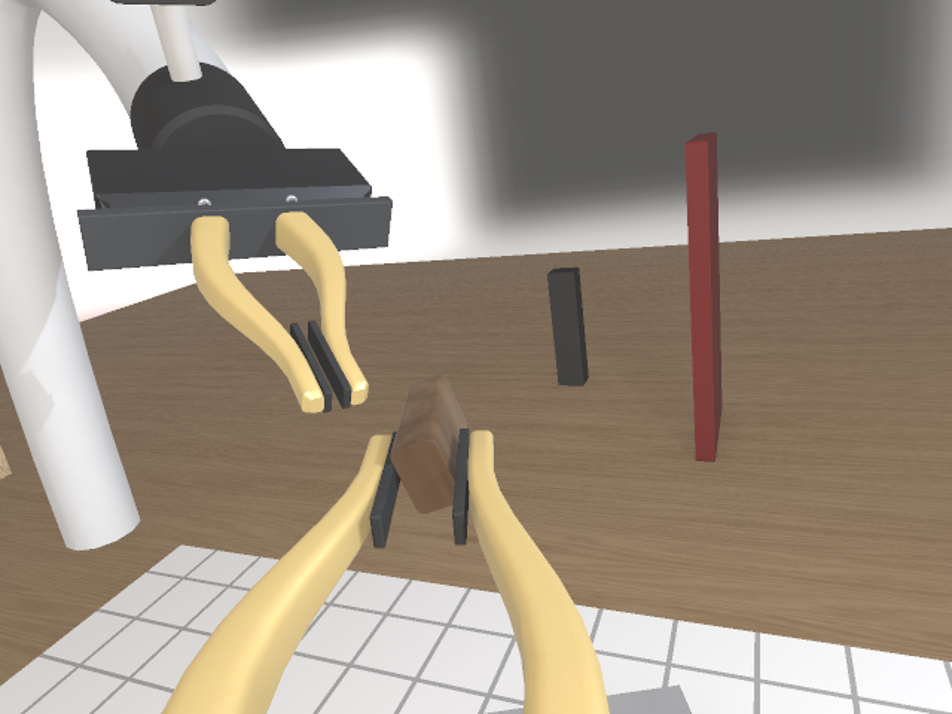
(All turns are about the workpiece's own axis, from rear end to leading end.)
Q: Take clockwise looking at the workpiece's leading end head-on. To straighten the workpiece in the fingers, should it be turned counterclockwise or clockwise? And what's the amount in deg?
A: Counterclockwise, 19°
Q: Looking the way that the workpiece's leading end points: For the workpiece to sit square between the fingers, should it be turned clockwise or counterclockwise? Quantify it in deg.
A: Clockwise, 19°
